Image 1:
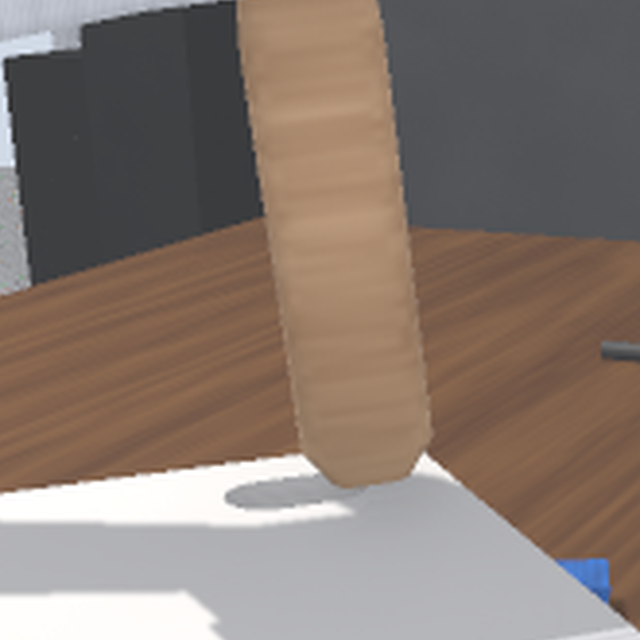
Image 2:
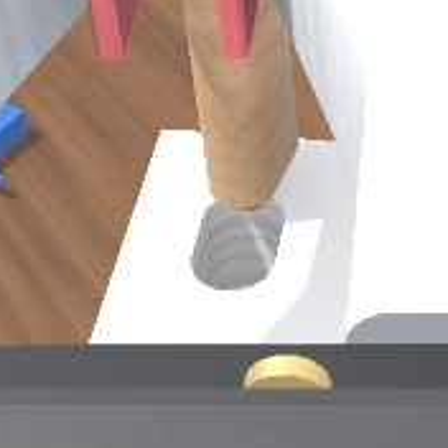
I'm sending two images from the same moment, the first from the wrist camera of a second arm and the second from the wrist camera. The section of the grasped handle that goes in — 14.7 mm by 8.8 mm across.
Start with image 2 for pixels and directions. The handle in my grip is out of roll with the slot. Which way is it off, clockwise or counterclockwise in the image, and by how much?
Clockwise, by 14°.

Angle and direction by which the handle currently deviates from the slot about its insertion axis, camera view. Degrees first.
14° clockwise

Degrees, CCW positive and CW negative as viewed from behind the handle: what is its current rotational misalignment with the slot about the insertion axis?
-14°

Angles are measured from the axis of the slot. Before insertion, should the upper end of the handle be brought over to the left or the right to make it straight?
right

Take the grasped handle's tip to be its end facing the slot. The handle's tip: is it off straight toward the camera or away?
Away, by 4°.

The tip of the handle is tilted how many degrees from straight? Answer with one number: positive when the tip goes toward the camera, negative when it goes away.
-4°

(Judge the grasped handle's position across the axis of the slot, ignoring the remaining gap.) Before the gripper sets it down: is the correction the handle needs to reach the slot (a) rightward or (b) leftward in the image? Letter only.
b

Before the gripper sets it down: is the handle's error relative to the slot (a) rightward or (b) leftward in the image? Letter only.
a

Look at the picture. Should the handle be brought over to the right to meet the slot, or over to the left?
left

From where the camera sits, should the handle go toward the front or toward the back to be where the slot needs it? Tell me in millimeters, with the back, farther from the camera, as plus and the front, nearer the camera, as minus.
-8.4 mm

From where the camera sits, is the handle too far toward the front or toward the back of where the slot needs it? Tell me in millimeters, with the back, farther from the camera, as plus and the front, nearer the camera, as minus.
+8.4 mm
